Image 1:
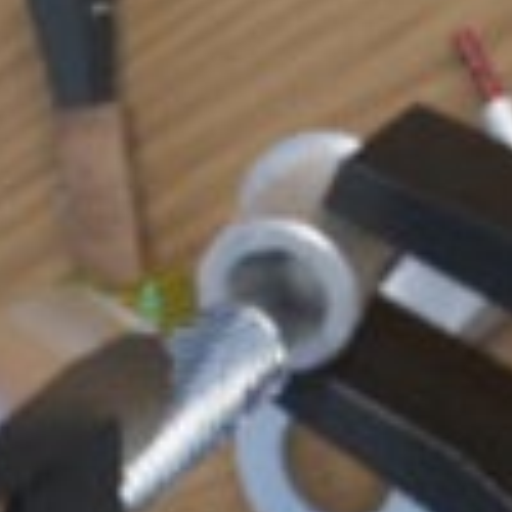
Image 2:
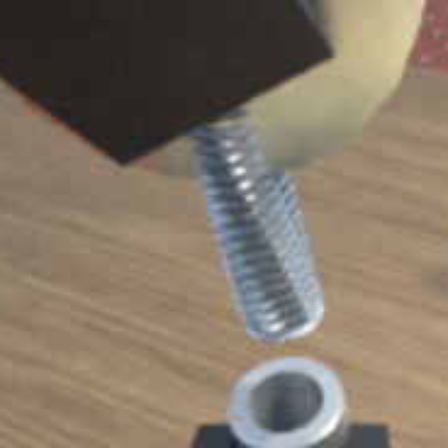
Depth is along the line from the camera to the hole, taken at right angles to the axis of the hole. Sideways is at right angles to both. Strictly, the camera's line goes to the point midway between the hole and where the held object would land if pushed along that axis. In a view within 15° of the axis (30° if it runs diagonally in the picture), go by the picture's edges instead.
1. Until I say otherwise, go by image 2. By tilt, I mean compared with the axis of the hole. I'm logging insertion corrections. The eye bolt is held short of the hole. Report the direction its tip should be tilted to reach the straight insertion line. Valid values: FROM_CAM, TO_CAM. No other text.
FROM_CAM
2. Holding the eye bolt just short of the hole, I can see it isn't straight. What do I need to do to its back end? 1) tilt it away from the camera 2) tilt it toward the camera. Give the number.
2
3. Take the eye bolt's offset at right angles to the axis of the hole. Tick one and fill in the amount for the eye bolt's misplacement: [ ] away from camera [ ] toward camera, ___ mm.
Toward camera, 1.0 mm
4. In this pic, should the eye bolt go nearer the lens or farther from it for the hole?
Farther
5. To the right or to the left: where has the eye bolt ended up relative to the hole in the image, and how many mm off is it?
To the right, 2.8 mm
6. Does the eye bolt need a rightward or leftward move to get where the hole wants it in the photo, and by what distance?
Leftward, 2.8 mm
